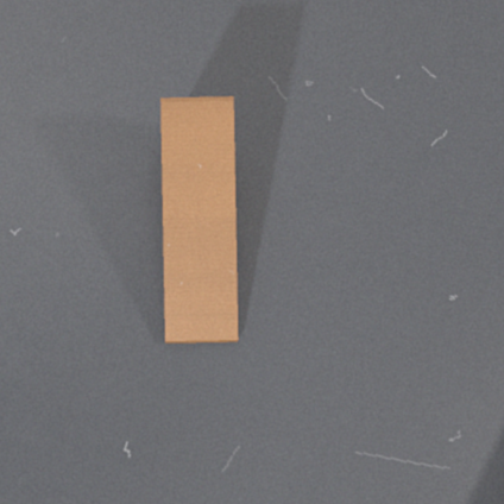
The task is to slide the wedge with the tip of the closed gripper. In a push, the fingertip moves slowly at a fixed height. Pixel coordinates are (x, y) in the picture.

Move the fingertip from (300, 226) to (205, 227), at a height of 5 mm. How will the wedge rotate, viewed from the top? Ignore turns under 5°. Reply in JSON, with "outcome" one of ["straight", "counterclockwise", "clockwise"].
{"outcome": "clockwise"}
